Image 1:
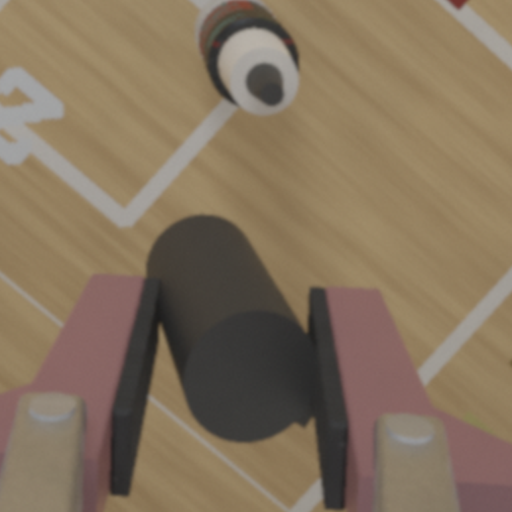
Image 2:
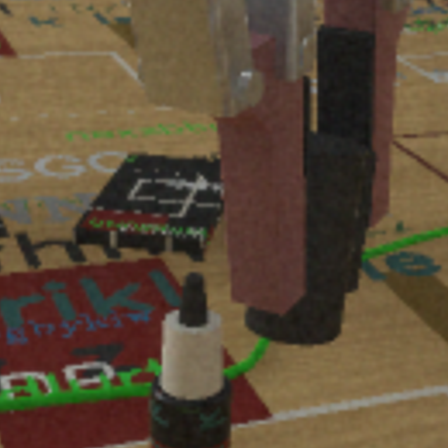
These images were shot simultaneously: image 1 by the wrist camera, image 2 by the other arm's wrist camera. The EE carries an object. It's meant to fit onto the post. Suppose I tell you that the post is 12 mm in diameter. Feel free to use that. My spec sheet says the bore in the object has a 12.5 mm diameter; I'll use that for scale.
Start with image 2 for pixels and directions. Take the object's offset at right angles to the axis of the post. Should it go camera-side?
No.
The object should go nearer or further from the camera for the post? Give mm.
Further, 21.4 mm.
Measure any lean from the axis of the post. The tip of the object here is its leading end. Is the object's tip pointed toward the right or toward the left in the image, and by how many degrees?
Toward the left, 4°
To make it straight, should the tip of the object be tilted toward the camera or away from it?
The tip should be tilted 6° away from the camera.
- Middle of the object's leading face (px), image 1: (200, 267)
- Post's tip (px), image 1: (272, 94)
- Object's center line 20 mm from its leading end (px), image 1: (229, 329)
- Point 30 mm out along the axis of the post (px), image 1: (306, 152)
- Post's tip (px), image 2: (194, 276)
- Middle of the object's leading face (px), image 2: (292, 327)
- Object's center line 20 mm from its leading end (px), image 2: (307, 214)
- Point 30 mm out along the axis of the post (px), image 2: (198, 122)
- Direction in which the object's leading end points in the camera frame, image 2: [-0.13, 0.96, 0.26]
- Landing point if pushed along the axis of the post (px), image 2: (292, 333)
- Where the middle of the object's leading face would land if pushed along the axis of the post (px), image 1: (199, 264)
